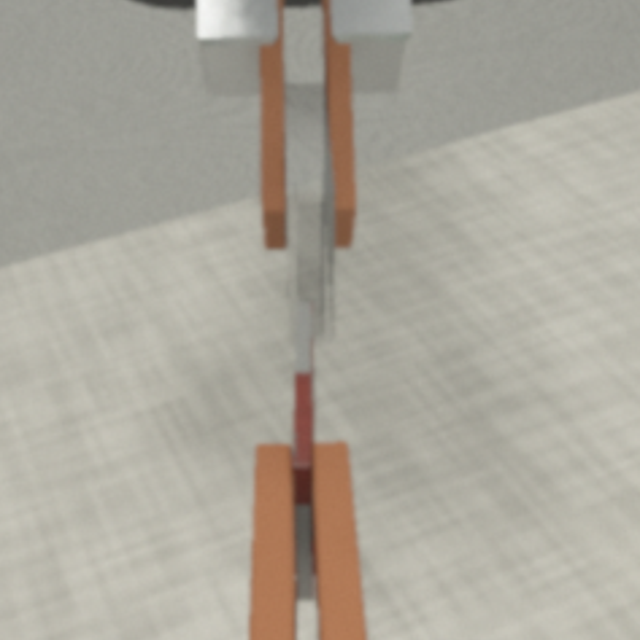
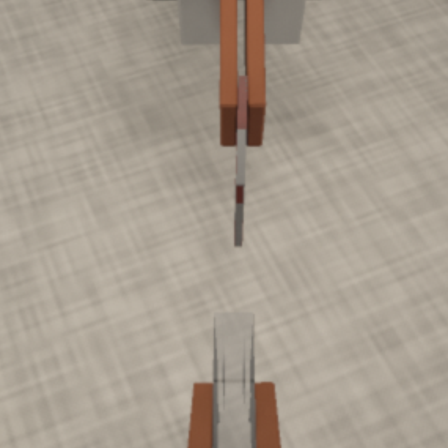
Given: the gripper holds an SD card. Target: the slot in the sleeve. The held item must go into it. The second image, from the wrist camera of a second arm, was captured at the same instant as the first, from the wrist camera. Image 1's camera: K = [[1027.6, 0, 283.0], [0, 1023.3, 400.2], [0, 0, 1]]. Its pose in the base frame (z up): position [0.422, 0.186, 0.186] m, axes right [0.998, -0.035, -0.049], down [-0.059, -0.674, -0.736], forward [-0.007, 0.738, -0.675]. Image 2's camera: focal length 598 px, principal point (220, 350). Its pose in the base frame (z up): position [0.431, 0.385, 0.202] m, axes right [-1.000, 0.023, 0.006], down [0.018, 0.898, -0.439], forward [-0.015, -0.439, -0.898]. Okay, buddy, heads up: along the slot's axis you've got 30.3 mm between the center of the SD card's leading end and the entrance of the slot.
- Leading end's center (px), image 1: (306, 371)
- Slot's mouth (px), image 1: (310, 273)
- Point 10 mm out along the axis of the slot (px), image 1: (312, 305)
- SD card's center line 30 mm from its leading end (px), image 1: (303, 525)
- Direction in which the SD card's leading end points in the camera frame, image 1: [0.03, -0.64, 0.76]
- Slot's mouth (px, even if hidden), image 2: (233, 342)
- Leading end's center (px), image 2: (238, 218)
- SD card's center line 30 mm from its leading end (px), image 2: (241, 120)
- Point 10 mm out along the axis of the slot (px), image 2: (233, 300)
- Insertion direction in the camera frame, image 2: [0.00, 0.93, -0.38]
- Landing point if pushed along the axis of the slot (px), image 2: (240, 337)
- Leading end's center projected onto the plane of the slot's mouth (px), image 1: (302, 261)
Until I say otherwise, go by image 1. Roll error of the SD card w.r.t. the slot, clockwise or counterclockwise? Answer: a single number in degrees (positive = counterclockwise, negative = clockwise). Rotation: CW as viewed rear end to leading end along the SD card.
1
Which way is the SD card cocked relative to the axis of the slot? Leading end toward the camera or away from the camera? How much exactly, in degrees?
Toward, 1°
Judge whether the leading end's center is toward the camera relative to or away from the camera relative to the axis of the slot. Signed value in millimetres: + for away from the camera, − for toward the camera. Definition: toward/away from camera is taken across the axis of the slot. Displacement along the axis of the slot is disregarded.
-2.3
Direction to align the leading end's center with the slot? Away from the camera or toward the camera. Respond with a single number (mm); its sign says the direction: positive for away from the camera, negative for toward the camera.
2.3
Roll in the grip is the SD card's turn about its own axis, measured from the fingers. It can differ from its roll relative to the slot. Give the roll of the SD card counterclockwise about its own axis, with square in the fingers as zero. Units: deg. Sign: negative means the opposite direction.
0
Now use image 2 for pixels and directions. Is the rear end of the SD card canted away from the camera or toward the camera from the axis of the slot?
Away
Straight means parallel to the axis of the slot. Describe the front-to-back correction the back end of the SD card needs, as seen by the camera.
Leaning toward the camera
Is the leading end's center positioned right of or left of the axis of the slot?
Right
